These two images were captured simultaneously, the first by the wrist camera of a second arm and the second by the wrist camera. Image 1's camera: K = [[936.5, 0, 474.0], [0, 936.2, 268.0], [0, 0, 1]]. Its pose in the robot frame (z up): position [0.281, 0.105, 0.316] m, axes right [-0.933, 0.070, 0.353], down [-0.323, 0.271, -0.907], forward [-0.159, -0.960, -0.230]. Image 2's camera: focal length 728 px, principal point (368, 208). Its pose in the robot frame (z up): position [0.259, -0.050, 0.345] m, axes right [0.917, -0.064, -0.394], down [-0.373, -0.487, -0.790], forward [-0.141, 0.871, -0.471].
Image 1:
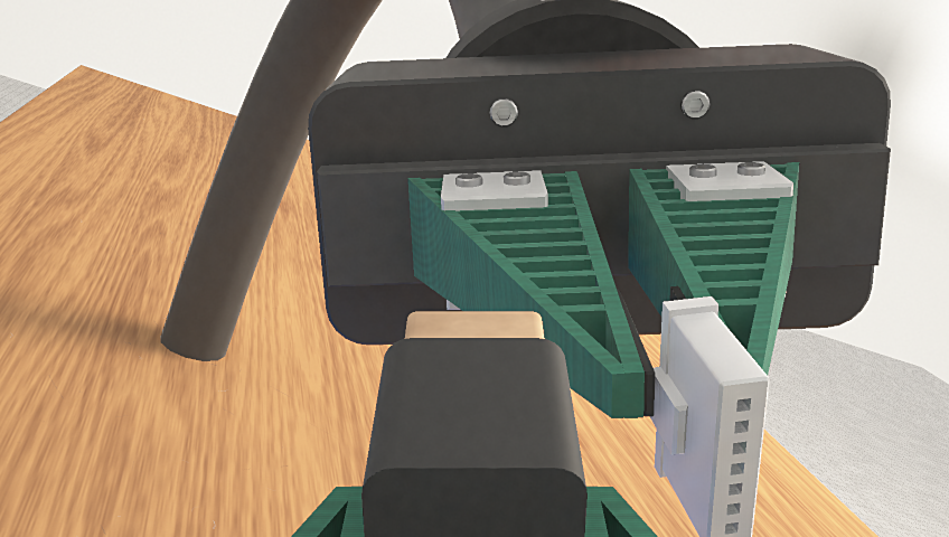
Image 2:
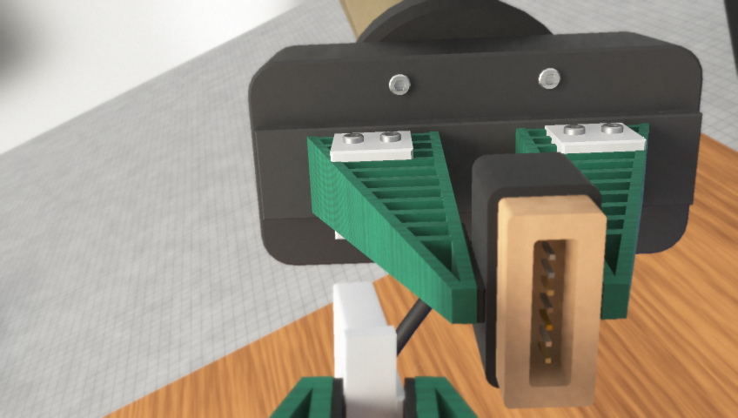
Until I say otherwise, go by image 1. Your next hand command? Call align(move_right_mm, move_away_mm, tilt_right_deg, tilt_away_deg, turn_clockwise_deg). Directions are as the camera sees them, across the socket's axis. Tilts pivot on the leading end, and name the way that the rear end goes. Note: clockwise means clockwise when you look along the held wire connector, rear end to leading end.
align(-24.3, -9.9, 9, 1, -2)
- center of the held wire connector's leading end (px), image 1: (737, 468)
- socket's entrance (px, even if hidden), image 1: (474, 437)
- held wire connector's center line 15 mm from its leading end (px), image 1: (683, 387)
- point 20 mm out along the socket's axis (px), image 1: (474, 332)
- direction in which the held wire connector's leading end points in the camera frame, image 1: [0.16, 0.42, -0.89]
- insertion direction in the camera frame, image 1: [0.00, 0.44, -0.90]
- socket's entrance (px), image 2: (552, 315)
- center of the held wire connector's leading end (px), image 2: (353, 352)
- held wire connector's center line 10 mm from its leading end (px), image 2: (364, 396)
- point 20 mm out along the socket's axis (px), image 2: (596, 406)
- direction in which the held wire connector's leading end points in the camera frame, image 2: [-0.15, -0.33, 0.93]
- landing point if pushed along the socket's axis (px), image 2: (353, 350)
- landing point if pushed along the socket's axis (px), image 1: (738, 472)
